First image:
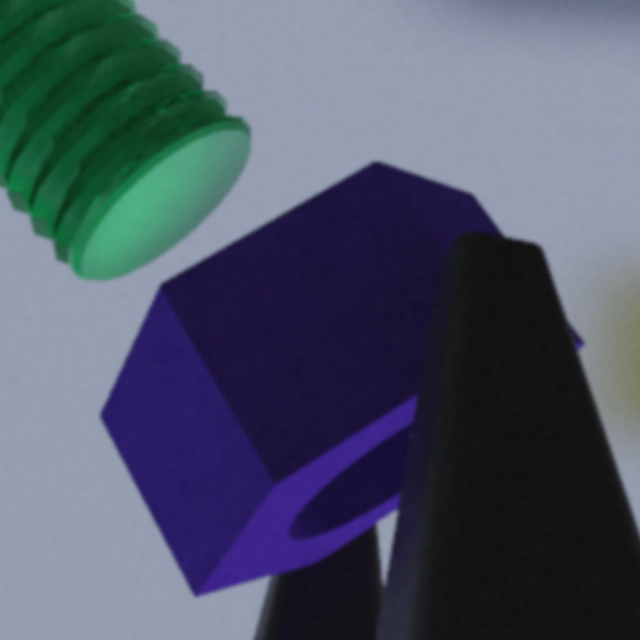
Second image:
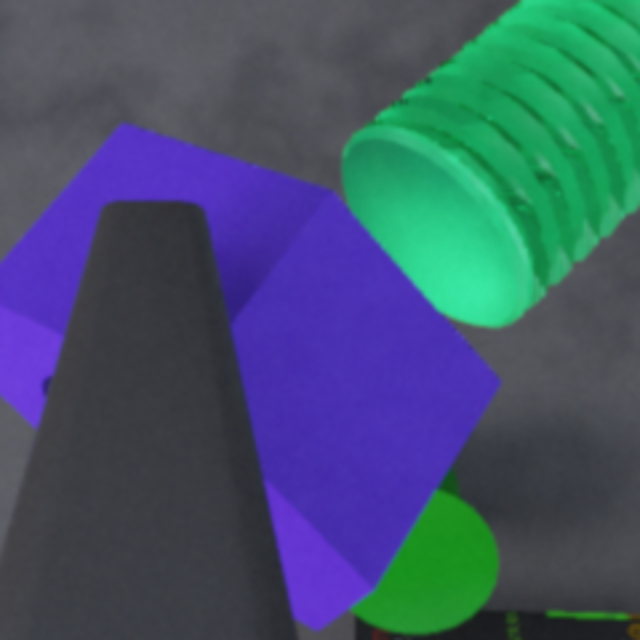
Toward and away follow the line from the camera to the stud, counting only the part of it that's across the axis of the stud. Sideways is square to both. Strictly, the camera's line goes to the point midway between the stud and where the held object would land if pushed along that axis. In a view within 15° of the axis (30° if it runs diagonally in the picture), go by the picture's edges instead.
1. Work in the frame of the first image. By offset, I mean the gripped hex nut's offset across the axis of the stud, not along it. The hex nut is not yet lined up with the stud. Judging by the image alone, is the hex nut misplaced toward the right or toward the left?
Toward the right
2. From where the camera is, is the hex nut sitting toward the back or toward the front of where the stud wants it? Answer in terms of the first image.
back
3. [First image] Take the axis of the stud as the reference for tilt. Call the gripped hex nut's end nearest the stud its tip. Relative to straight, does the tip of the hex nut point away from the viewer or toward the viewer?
away
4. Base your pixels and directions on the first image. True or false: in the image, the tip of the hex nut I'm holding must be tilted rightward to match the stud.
False
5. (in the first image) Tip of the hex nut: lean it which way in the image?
Left
